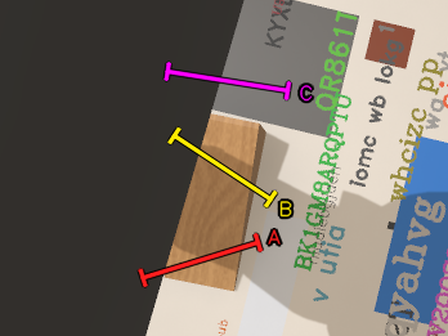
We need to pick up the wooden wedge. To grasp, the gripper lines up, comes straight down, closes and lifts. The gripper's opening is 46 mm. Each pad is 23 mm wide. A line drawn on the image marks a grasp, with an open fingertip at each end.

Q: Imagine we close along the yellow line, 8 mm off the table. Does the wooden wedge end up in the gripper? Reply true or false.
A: true
